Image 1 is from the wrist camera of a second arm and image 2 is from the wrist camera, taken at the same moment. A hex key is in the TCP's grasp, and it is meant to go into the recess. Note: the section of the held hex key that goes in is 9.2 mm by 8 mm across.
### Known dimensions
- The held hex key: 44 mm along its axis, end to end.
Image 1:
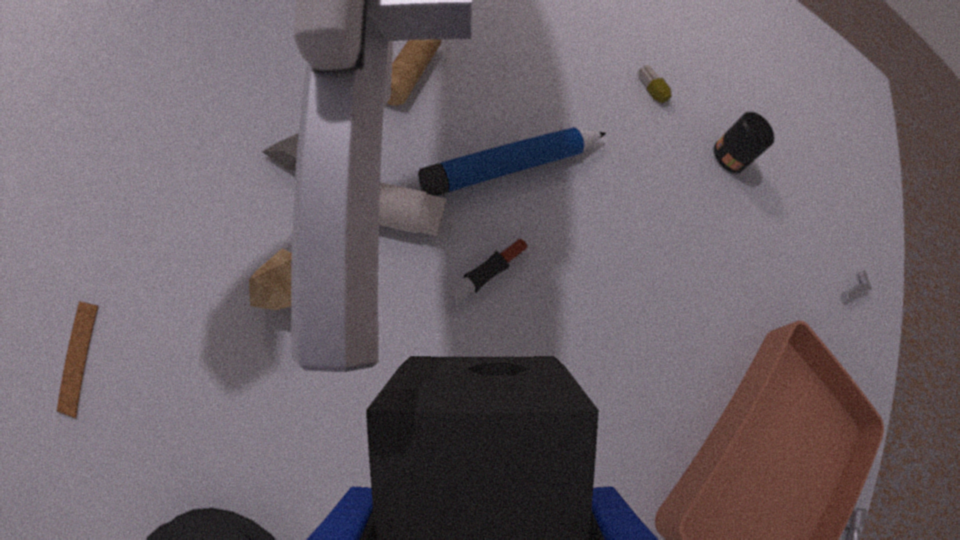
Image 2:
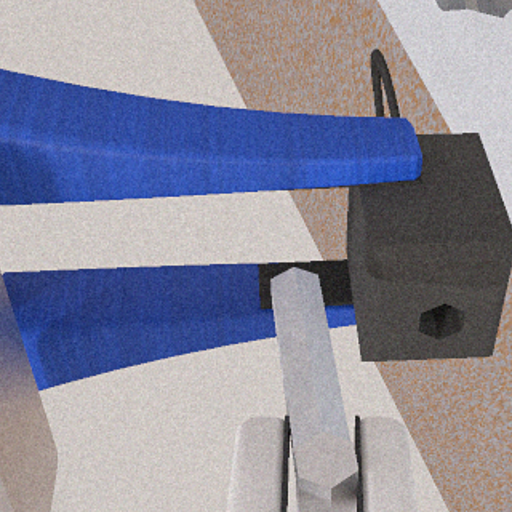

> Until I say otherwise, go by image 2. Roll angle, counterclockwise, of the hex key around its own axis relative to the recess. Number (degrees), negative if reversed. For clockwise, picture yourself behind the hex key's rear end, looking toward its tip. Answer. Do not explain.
1
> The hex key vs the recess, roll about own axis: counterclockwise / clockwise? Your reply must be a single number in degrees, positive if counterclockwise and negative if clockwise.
1
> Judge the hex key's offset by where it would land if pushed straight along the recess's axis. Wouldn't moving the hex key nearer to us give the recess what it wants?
No
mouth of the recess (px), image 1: [497, 369]
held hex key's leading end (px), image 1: [334, 365]
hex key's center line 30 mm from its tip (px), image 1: [343, 79]
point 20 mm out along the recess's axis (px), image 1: [497, 241]
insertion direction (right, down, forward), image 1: [0.00, 1.00, 0.02]
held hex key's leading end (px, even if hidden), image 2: [294, 284]
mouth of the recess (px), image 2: [441, 322]
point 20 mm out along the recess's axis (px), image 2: [461, 404]
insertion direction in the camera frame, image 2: [-0.06, -0.68, 0.73]
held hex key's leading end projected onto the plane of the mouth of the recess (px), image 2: [292, 259]
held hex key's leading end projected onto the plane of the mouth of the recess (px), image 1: [338, 427]
